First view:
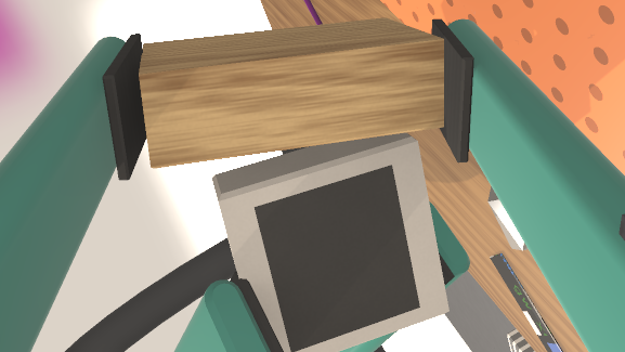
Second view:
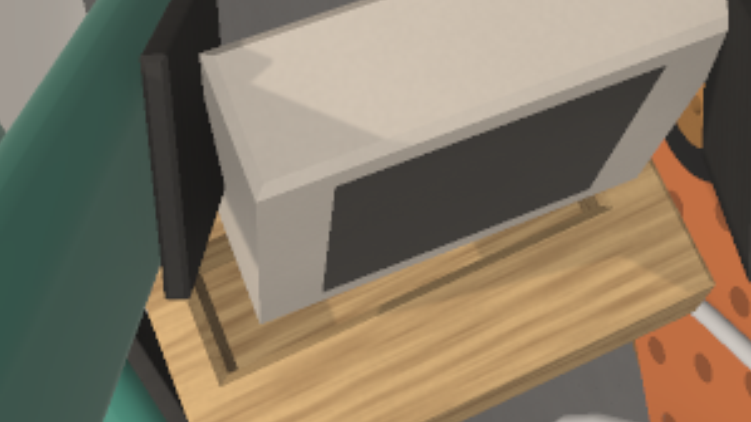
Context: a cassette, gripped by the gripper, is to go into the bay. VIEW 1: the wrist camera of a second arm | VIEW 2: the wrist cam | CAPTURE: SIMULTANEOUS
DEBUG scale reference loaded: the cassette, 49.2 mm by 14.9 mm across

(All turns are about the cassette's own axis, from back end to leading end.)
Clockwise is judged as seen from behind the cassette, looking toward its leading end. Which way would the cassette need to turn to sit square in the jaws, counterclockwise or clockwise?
clockwise

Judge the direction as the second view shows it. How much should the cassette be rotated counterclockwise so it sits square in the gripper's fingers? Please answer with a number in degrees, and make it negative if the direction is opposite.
-22
